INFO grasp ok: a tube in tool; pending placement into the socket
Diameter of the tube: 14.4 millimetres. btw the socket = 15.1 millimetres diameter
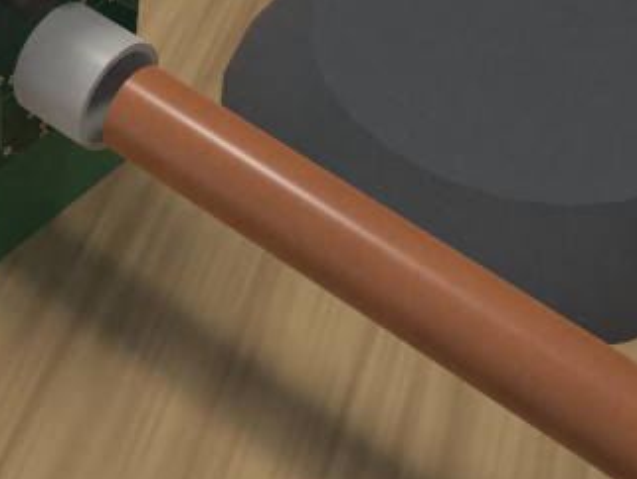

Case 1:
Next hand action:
It's lined up and straight, so push it straight in.

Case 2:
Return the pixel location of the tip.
(133, 107)

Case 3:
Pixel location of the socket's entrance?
(119, 97)

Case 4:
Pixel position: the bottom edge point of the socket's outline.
(93, 139)

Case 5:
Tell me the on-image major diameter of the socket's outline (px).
99

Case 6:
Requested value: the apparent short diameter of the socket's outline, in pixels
45

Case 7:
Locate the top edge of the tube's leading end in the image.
(158, 67)

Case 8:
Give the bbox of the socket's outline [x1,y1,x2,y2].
[86, 53, 151, 140]

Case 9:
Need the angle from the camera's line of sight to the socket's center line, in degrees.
63

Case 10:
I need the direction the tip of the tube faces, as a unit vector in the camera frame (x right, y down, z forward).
[-0.77, -0.53, 0.36]

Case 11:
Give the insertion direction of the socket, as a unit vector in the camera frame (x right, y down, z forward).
[-0.77, -0.53, 0.35]

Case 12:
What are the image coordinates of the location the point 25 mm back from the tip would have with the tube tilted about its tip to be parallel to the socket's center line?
(264, 190)

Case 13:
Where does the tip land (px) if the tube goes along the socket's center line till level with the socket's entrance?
(119, 98)

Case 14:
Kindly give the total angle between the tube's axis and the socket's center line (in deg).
0
